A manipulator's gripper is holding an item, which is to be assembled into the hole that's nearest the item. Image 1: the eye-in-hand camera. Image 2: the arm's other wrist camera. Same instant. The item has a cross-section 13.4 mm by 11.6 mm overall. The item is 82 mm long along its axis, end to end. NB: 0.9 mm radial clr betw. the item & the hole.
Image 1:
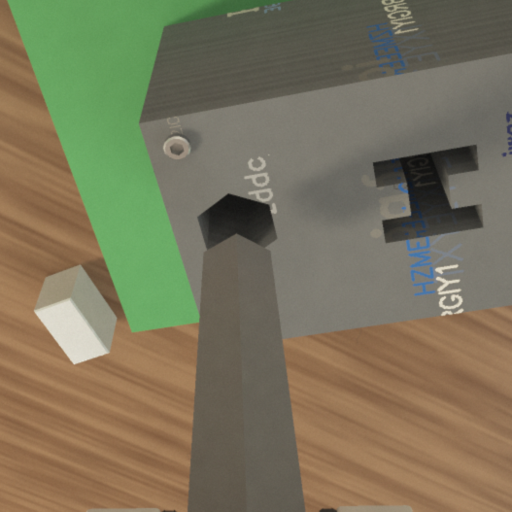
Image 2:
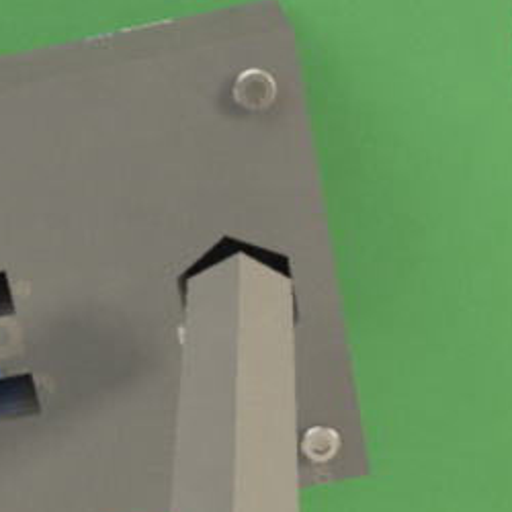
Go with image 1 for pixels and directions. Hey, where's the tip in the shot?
[237, 269]
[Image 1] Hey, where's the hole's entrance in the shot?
[237, 227]
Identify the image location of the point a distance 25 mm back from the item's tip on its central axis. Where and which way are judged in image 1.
[239, 343]
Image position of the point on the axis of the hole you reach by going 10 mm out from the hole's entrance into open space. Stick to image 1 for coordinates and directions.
[236, 261]
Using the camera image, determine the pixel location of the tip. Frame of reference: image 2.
[239, 306]
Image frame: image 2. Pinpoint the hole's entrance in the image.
[238, 299]
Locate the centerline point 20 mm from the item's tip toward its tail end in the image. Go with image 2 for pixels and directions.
[237, 397]
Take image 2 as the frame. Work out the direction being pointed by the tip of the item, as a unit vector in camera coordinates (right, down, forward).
[0.02, -0.62, 0.79]
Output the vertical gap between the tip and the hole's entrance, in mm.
10.0
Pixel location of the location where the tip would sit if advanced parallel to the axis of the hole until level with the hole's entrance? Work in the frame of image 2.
[237, 286]
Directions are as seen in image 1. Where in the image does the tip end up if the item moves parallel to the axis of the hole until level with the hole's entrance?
[238, 235]
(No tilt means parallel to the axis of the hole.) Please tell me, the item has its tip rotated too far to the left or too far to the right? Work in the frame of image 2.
Too far to the right.
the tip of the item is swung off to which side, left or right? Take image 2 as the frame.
right
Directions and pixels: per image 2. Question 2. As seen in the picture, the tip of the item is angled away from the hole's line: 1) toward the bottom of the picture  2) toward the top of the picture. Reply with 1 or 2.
2
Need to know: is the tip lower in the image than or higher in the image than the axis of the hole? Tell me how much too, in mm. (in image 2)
1.7 mm higher
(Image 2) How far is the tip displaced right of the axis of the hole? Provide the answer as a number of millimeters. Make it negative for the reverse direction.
-0.1
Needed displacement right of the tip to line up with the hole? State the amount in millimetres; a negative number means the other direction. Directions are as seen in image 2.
0.1
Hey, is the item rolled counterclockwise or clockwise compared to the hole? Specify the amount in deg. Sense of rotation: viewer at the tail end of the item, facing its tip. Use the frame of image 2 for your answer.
11 degrees clockwise
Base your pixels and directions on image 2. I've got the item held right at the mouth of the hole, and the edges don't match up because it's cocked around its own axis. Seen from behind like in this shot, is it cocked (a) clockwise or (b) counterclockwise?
a
